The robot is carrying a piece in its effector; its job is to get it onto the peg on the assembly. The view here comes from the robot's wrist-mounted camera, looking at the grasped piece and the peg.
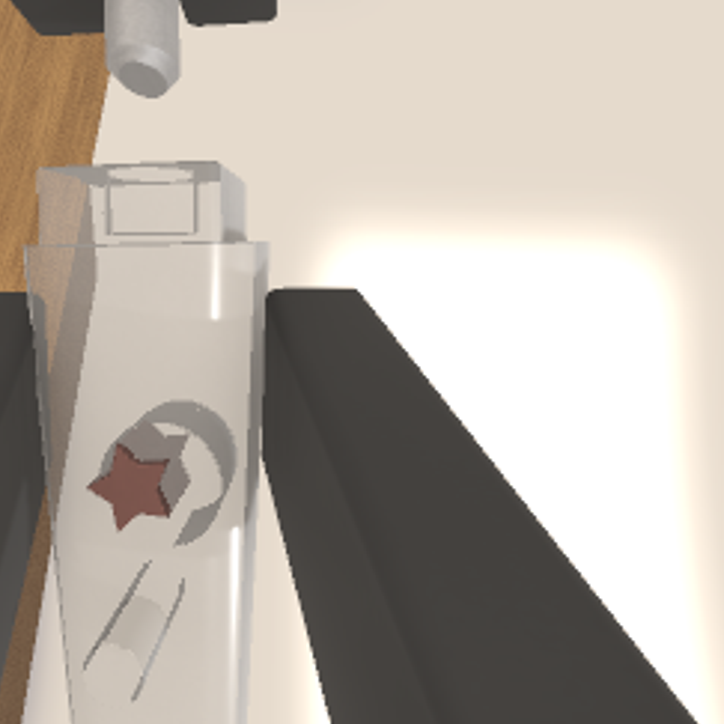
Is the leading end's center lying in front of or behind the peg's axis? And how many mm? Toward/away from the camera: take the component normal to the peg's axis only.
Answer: In front, 3.0 mm
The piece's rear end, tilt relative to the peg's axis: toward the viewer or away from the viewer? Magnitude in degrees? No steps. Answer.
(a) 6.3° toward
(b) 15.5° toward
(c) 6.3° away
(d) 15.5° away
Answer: c
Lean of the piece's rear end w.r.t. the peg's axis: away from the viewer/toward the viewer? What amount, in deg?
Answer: Away, 6.3°
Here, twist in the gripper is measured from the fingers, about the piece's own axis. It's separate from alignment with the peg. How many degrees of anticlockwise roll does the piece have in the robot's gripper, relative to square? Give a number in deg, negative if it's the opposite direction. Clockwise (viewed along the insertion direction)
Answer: +11.3
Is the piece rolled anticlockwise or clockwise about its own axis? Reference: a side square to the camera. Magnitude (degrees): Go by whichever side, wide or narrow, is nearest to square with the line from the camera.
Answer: Anticlockwise, 11.3°
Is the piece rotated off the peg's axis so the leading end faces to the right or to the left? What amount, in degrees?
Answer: Left, 0.5°
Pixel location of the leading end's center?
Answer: [152, 175]
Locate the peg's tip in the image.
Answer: [143, 81]
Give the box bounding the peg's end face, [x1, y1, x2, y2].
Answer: [118, 61, 167, 98]
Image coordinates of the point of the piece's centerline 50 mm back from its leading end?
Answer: [161, 592]
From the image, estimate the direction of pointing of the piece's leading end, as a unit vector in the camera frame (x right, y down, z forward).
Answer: [-0.02, -1.00, 0.02]
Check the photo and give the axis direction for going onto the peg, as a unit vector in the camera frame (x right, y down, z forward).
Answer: [-0.02, -0.99, 0.13]
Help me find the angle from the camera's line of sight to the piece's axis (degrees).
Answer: 85.1°
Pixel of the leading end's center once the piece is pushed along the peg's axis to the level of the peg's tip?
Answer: [151, 73]
